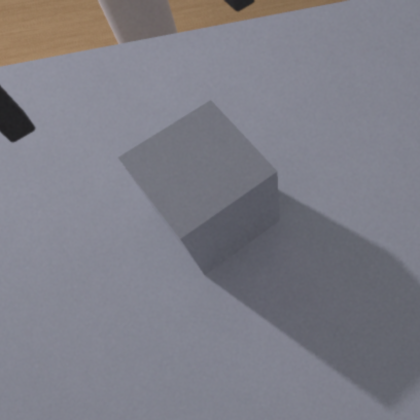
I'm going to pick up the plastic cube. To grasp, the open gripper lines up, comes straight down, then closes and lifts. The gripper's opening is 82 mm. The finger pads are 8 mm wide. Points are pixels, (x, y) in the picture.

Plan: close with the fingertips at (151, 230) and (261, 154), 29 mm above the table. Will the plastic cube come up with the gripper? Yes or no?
Yes
